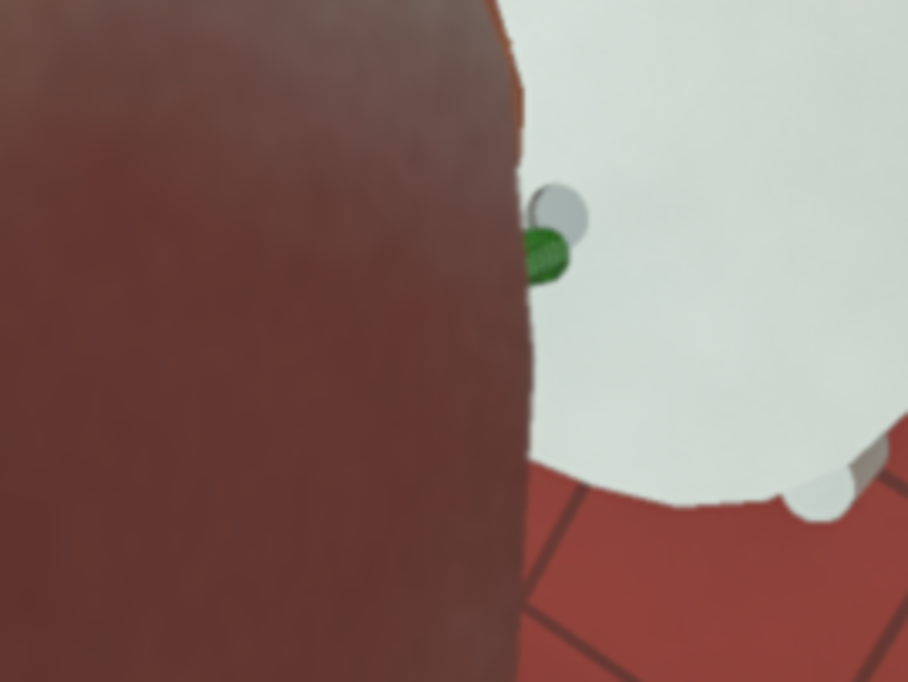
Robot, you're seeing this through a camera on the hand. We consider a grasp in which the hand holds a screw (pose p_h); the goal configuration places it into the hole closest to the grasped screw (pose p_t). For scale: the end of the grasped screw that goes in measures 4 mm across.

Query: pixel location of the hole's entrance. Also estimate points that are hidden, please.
(557, 217)
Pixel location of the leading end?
(544, 255)
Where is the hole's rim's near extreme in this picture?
(587, 207)
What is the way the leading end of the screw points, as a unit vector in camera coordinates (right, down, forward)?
[0.37, -0.04, 0.93]
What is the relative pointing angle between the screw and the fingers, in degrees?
0°
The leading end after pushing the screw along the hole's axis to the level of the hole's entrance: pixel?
(553, 251)
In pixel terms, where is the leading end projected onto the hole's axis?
(547, 220)
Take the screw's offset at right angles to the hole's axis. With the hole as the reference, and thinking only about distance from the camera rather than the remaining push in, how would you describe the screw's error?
Further from the camera than the target
